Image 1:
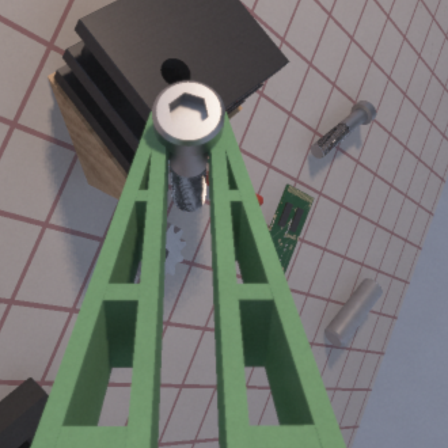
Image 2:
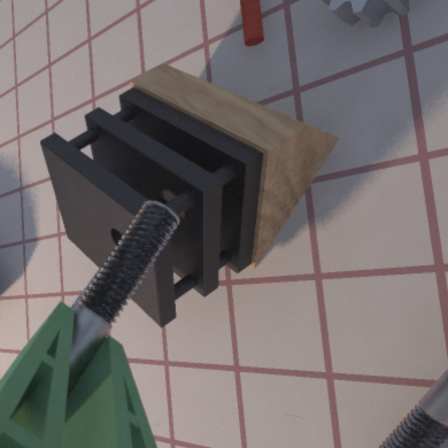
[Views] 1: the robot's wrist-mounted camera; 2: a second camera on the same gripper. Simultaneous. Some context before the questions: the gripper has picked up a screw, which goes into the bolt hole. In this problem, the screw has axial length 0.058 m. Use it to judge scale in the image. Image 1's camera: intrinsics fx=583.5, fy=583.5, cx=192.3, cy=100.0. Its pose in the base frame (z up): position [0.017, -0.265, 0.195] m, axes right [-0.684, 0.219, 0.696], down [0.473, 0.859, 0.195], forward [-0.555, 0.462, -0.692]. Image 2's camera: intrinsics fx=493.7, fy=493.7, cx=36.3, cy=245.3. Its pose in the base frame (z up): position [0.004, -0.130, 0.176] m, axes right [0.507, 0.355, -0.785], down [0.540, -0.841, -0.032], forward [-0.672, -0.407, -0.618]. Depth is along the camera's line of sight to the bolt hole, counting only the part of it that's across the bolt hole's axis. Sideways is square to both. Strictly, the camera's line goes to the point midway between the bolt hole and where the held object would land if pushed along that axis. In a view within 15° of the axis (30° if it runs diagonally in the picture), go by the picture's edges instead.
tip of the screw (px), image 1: (188, 197)
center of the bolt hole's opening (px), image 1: (175, 72)
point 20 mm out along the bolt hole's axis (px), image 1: (199, 43)
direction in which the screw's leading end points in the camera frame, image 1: [-0.01, 0.46, 0.89]
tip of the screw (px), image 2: (162, 212)
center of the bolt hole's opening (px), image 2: (120, 242)
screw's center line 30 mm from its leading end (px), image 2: (95, 315)
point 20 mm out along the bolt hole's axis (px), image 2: (71, 275)
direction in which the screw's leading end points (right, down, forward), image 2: [0.56, -0.81, 0.18]
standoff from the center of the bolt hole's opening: 2.9 mm
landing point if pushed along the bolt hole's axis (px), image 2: (171, 206)
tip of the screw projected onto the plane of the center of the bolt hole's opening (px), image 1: (184, 199)
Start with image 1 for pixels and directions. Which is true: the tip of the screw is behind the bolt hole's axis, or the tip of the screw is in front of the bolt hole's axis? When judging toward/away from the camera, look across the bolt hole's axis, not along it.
in front
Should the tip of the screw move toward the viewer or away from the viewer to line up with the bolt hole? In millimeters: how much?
away, 30.5 mm
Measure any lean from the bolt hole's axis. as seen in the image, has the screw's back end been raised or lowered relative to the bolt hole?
it's been raised.
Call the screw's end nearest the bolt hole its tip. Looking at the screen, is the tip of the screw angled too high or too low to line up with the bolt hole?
Too low
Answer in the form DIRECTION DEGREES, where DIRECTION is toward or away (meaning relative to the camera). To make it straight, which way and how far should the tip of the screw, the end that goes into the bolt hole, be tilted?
toward 14
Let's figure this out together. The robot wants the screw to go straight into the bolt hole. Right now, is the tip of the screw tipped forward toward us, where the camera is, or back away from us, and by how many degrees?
Back away from us, 14 degrees.
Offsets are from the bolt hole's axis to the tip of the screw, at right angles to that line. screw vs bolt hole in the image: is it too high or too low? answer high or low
low
